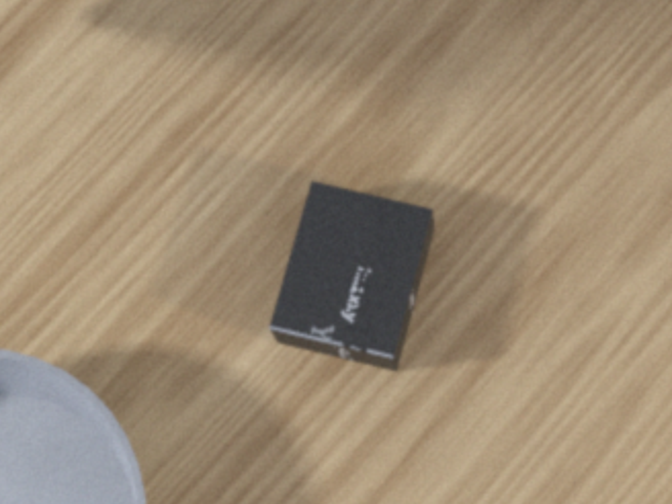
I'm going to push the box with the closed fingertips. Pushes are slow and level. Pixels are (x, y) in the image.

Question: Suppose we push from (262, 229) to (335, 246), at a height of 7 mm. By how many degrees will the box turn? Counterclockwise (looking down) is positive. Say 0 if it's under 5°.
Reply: -14
